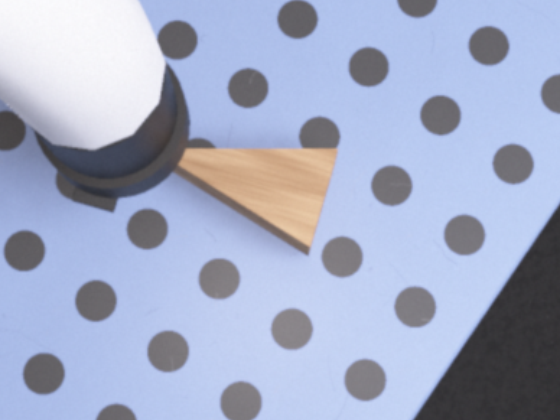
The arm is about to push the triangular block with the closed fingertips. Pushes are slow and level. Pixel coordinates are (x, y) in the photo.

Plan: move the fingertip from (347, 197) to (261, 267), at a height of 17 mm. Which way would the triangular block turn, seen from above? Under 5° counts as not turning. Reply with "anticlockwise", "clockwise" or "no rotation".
clockwise
